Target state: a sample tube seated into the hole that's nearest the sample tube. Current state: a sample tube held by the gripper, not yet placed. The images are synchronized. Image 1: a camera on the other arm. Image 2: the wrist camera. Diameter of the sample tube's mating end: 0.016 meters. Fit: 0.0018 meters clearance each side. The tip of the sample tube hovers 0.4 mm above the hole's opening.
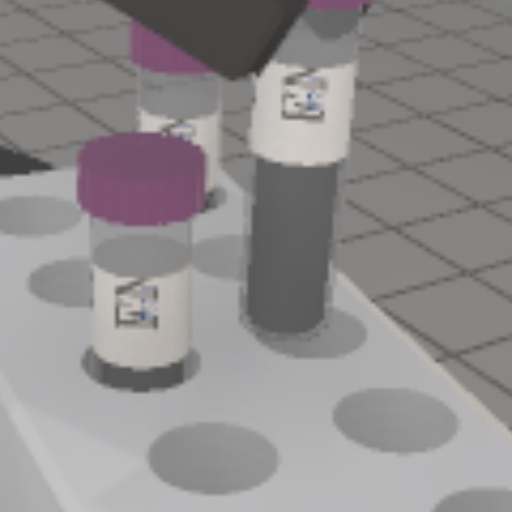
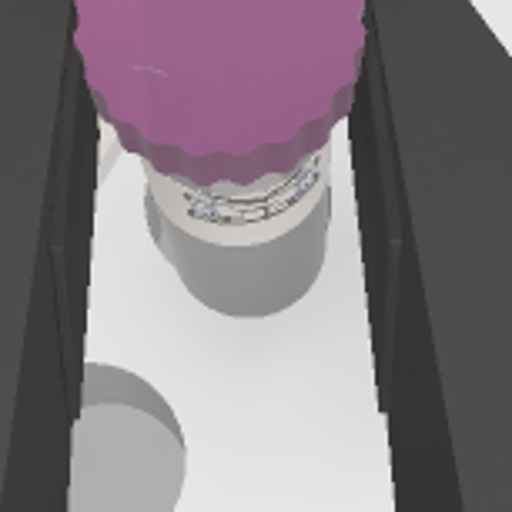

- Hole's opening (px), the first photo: (310,330)
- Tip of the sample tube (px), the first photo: (283,322)
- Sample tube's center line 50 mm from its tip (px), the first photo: (307,39)
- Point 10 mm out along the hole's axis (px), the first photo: (313,278)
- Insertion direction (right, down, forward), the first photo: [-0.04, 0.87, 0.49]
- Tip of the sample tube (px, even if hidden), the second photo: (248,243)
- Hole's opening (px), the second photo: (238,199)
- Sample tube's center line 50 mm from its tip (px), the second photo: (228,87)
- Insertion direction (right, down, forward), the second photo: [0.00, 0.36, 0.93]
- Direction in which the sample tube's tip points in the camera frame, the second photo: [0.04, 0.37, 0.93]
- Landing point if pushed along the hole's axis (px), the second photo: (248,244)
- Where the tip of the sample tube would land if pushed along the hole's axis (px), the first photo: (283,324)
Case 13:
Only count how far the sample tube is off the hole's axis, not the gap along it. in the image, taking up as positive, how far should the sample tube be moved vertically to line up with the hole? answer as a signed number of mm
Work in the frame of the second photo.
+4.8 mm
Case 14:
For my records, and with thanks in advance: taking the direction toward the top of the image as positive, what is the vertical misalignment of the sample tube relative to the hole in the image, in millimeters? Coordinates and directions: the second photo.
-4.8 mm
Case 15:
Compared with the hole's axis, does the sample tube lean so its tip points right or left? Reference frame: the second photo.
Right
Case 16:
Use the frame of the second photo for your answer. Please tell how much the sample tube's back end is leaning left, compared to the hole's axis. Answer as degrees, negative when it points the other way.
2
